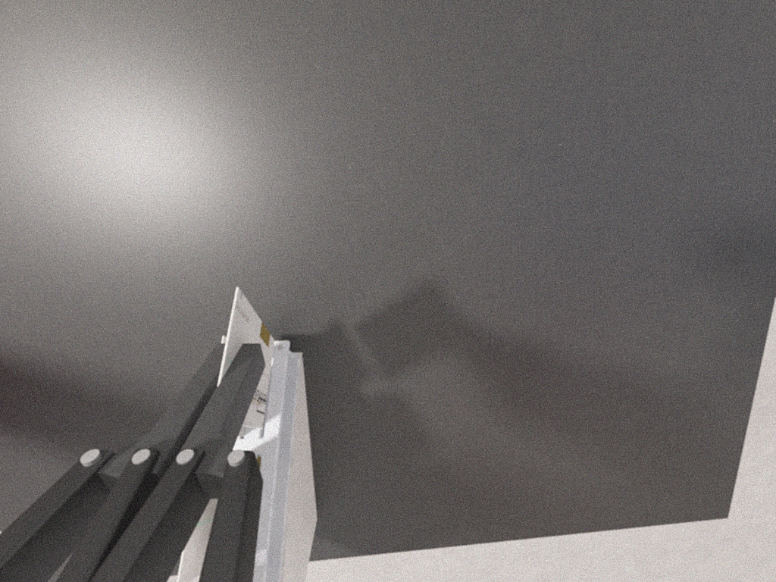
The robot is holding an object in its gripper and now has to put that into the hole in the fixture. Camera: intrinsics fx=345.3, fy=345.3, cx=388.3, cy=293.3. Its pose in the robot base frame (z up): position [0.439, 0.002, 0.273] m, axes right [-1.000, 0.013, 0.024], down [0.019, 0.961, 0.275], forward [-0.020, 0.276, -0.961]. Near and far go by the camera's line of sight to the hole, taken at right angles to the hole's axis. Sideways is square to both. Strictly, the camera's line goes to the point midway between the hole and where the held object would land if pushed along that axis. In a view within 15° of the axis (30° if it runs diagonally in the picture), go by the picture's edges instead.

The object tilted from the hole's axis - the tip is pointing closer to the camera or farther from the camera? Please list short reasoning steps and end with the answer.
If it were straight, the object would be seen about 21° from end-on
It's seen about 15° from end-on
Its back end leans 21 - 15 = 6° closer to the camera, so its tip points farther from the camera
Final answer: Farther

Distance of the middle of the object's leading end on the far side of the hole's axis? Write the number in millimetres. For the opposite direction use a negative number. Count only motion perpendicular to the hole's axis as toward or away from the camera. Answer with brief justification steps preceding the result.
Tip at [268, 382], hole at [266, 395]
Gap along the axis ≈ 31.1 mm
Pushed straight in, it lands at [281, 391]
Its miss has a component of 10.4 px closer to the camera
Scale that way ≈ 1.35 px/mm
Offset = 10.4 / 1.35 = 7.7 mm
Final answer: -7.7

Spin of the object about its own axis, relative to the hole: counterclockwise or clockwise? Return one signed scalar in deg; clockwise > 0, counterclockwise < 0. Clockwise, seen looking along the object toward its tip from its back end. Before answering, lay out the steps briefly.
Across its tip, its midline runs from [262, 426] to [273, 342]
Matched to the hole, that would run from [263, 426] to [272, 342]
So it's rolled about 1° clockwise
Final answer: 1

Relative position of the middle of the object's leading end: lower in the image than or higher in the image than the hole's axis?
Higher

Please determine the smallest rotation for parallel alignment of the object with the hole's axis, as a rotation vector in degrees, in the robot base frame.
[2, 5, 4]

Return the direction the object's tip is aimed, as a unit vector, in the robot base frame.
[0.11, 0.63, -0.77]

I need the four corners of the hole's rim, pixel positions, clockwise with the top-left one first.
[269, 356], [273, 356], [263, 438], [259, 438]

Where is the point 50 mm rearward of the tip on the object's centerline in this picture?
[248, 366]

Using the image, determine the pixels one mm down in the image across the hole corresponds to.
1.5

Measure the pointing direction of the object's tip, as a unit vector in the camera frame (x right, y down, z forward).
[-0.12, 0.39, 0.91]

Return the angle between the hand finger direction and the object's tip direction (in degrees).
54°

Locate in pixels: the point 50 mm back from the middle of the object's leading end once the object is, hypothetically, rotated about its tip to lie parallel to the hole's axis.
[237, 363]
